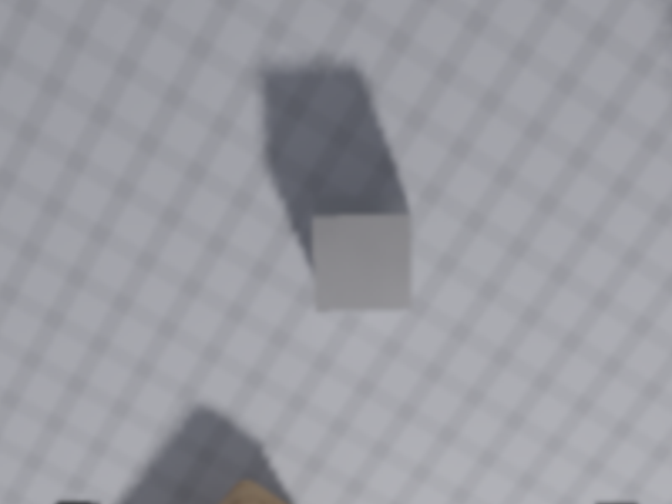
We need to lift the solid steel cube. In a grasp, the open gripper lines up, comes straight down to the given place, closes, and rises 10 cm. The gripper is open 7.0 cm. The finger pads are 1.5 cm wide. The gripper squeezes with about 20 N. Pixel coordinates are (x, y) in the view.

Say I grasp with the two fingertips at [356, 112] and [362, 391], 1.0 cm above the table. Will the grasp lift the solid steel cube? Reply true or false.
true
